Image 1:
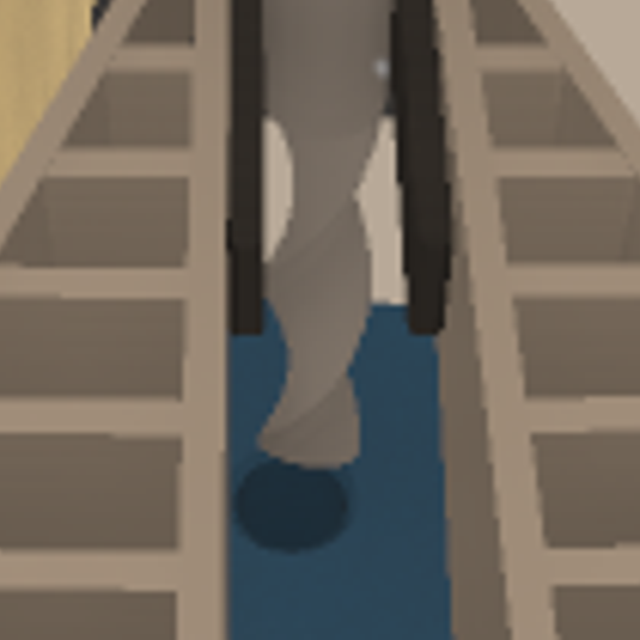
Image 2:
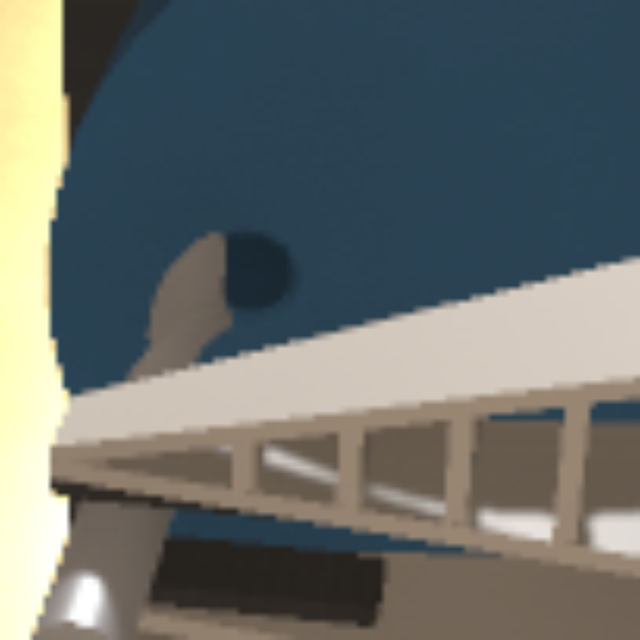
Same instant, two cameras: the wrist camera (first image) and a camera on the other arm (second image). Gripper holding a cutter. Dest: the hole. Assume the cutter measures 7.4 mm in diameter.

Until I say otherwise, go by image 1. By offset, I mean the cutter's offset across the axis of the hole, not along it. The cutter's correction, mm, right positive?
-1.1 mm

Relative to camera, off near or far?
Far

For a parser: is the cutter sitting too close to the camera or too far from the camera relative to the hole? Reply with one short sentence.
It is too far from the camera.
